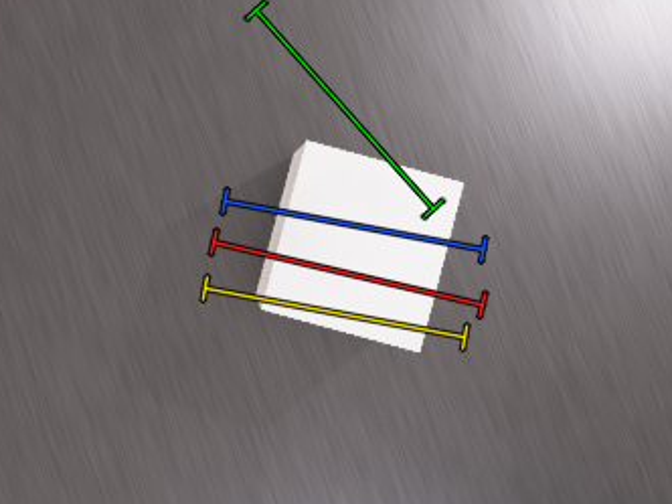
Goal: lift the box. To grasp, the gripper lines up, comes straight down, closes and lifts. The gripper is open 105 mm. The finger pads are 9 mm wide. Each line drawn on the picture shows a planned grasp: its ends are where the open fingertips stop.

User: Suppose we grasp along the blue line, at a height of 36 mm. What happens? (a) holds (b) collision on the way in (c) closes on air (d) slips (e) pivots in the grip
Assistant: a
